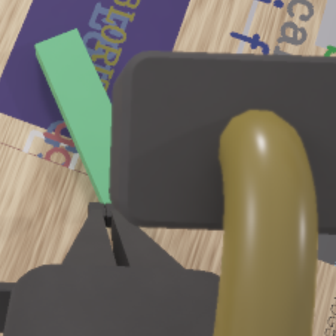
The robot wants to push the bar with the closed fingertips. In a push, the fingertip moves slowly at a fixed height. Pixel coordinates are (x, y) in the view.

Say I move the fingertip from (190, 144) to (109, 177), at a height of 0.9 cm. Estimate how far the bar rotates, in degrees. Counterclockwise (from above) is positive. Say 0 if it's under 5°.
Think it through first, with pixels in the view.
In the view, it goes mostly left.
The center of mass is at (91, 123).
The push's line passes below the center of mass.
Pushing left, below the center of mass, turns it clockwise.
Answer: -24
